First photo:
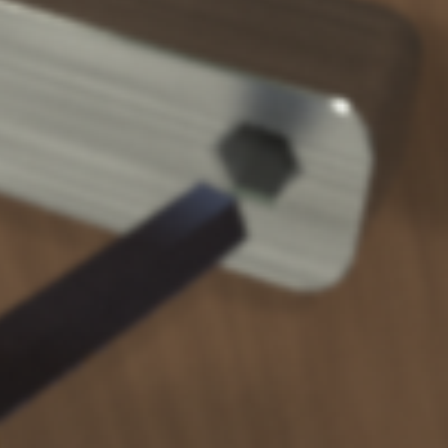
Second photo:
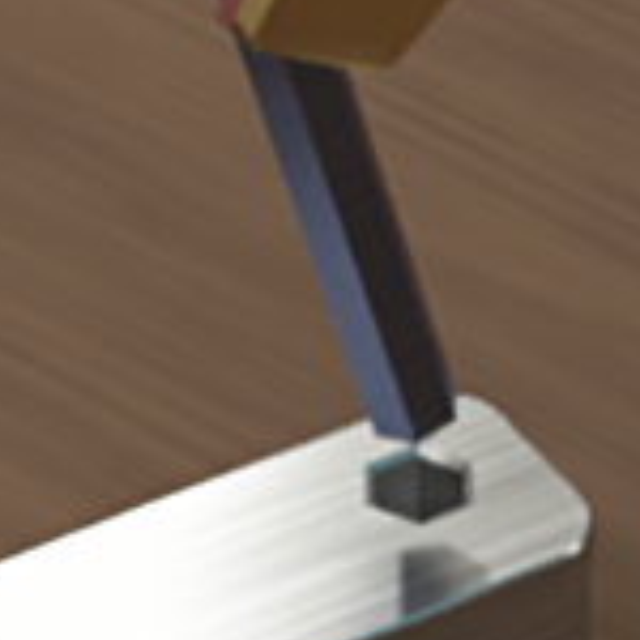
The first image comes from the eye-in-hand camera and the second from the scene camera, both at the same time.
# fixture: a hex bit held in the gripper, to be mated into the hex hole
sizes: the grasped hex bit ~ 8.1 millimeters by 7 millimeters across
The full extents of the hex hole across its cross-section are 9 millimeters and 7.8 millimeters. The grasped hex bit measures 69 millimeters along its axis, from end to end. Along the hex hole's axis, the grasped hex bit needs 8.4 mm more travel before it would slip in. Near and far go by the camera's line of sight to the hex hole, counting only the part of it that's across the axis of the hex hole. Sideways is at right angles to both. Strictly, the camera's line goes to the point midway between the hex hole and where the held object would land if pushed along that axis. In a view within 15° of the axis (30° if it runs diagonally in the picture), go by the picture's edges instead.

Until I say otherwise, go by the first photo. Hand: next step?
Swing the hex bit's tail end 14° right, pivoting on its tip. Shift the hex bit 1.2 mm toward the camera. Then slide it straight in.
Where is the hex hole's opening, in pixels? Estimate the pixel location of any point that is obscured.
x=256, y=164
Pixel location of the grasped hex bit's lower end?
x=216, y=217
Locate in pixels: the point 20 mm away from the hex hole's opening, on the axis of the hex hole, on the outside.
x=178, y=284
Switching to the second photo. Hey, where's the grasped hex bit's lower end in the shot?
x=416, y=415
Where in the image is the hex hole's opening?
x=419, y=483
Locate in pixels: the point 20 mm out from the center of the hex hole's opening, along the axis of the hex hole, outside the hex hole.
x=417, y=295
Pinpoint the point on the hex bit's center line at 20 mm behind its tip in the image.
x=355, y=238
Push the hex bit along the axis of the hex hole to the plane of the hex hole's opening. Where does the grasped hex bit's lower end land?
x=417, y=493
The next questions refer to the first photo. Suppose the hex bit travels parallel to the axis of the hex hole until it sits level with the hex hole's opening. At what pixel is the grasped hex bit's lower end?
x=247, y=170
